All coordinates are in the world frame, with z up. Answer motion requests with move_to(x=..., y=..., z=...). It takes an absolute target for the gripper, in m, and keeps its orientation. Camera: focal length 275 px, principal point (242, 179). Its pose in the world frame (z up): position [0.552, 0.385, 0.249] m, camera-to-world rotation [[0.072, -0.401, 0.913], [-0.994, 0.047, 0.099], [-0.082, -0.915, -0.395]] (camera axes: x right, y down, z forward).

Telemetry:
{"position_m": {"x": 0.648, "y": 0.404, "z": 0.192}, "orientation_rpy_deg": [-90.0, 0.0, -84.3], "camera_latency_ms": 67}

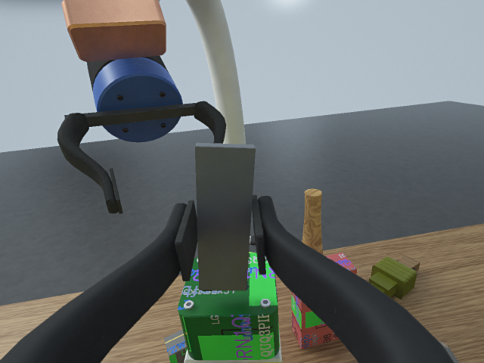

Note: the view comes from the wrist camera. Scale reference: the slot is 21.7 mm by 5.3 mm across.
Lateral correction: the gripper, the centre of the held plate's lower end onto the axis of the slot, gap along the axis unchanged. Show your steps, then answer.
Now at {"x": 0.648, "y": 0.404, "z": 0.192}
Move by {"x": 0.007, "y": 0.001, "z": 0.000}
x: 0.648 + 0.007 = 0.655
y: 0.404 + 0.001 = 0.405
z: 0.192 + 0.000 = 0.192
Answer: move_to(x=0.655, y=0.405, z=0.192)

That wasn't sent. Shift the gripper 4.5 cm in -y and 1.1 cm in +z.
move_to(x=0.648, y=0.359, z=0.203)
